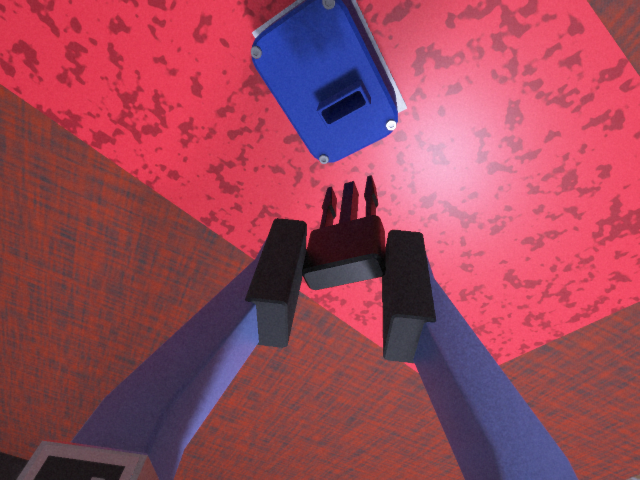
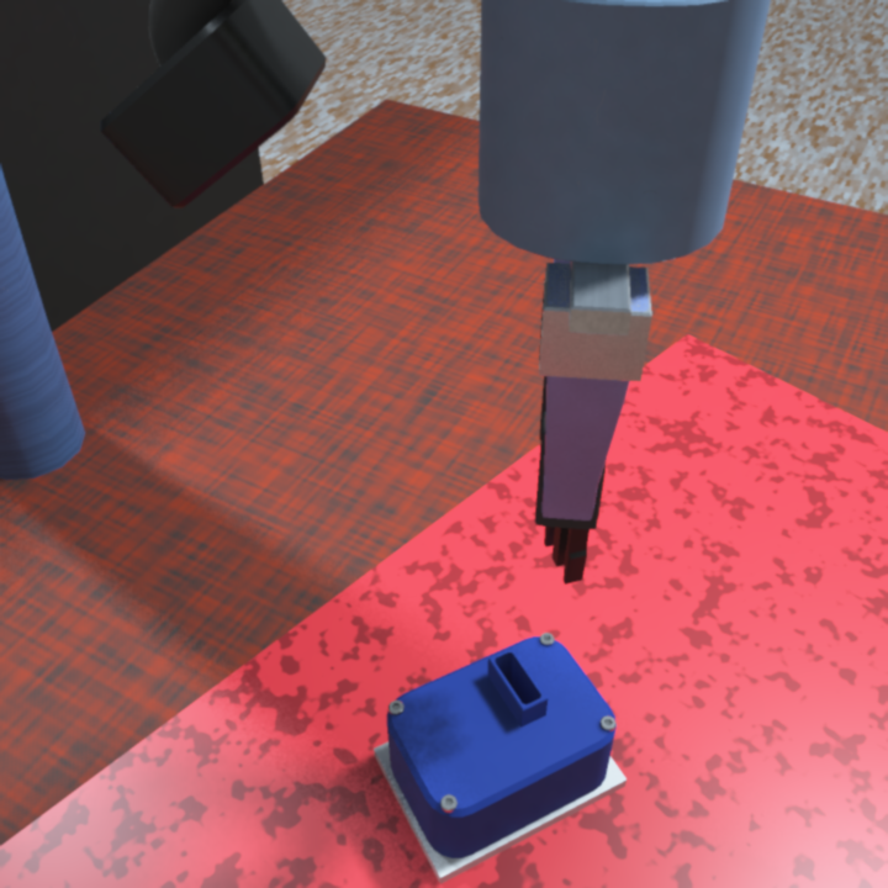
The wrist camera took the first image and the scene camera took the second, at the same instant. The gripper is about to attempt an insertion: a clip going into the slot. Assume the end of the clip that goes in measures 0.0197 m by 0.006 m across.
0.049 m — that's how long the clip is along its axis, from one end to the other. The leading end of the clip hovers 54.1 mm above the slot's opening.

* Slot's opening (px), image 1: [343, 107]
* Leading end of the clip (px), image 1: [351, 188]
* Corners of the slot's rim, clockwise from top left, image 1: [319, 111], [359, 89], [367, 103], [327, 125]
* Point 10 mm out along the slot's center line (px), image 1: [341, 115]
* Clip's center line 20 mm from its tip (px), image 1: [348, 217]
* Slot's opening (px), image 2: [517, 677]
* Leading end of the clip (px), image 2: [562, 561]
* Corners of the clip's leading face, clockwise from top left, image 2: [543, 543], [560, 538], [583, 580], [565, 584]
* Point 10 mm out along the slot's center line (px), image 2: [518, 660]
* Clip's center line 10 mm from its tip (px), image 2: [565, 539]
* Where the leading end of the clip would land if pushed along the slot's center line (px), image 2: [551, 662]
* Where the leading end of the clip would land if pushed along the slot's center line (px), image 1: [357, 132]

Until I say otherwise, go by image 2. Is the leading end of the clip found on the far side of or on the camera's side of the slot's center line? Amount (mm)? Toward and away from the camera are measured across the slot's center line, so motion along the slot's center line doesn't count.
8.1 mm to the far side

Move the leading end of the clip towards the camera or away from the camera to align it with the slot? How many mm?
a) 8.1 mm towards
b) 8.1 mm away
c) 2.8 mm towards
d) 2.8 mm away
a

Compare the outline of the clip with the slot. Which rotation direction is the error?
Clockwise

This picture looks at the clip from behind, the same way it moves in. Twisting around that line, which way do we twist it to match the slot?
Counterclockwise.

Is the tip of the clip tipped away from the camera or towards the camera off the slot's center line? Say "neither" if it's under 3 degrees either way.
neither

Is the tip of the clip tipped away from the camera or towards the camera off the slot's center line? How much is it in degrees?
0.0 degrees

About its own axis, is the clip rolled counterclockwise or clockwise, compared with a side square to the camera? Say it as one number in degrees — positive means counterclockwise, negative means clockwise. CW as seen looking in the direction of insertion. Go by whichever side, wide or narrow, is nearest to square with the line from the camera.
27.5

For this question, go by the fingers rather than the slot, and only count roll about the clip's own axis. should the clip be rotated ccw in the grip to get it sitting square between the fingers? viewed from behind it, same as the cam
no
